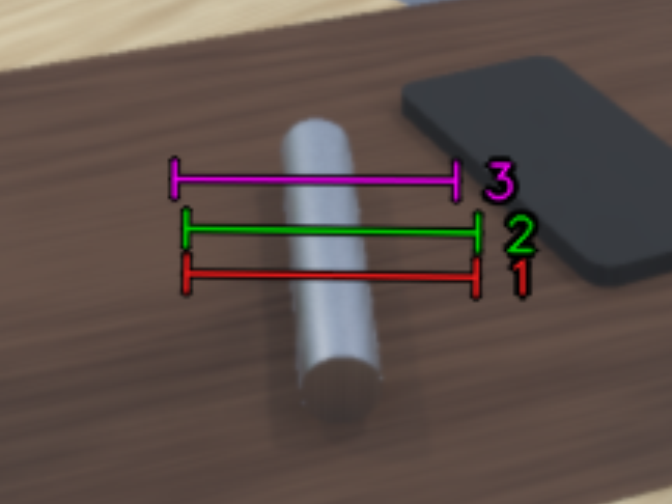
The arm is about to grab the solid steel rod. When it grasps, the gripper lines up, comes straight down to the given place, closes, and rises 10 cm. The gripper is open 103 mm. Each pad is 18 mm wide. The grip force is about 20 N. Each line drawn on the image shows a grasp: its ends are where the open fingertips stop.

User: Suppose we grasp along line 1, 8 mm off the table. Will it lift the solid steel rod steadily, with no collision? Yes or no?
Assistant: Yes
